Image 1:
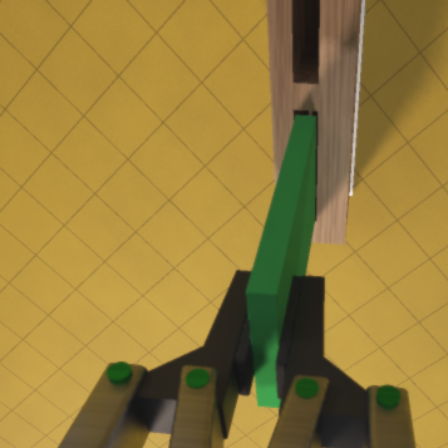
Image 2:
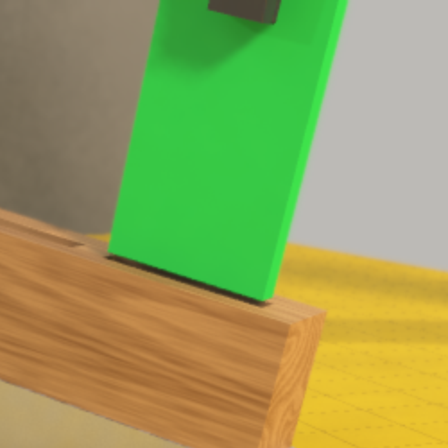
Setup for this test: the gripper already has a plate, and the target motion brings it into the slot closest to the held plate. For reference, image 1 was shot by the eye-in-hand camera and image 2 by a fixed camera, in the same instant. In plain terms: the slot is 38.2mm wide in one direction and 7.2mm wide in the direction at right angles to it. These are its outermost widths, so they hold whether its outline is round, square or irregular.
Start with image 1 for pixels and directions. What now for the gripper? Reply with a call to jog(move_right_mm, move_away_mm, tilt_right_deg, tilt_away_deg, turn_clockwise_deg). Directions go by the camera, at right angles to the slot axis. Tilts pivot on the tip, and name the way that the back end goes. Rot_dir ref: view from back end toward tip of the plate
jog(-0.2, -0.1, 0, 0, 0)
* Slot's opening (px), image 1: (305, 169)
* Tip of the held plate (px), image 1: (306, 172)
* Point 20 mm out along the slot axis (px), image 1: (297, 206)
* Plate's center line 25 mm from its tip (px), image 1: (295, 220)
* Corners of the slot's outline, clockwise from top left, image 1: (293, 109), (318, 111), (316, 221), (295, 219)
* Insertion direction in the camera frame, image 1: [0.09, -0.69, 0.72]
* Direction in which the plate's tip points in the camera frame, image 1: [0.10, -0.69, 0.72]
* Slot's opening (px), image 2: (186, 280)
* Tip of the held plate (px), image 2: (188, 275)
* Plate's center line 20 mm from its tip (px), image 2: (210, 181)
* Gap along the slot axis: 1.2 mm
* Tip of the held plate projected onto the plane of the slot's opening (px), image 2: (187, 280)
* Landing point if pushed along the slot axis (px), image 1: (306, 170)
